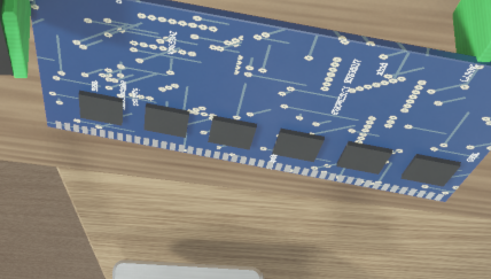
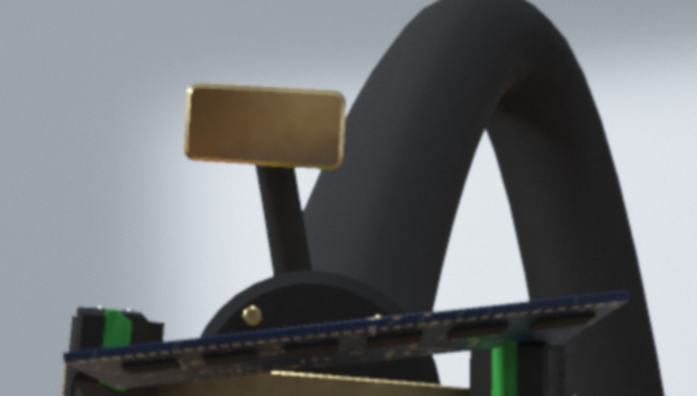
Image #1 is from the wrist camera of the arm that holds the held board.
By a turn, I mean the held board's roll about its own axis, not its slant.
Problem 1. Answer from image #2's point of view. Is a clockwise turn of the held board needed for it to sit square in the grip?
yes
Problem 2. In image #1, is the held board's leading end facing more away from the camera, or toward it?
away
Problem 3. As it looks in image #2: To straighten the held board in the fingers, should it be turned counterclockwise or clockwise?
clockwise
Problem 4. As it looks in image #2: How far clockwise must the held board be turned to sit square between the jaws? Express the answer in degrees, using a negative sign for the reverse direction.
+11
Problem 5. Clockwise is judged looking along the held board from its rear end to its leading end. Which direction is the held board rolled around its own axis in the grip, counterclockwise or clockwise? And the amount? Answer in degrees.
clockwise, 11°
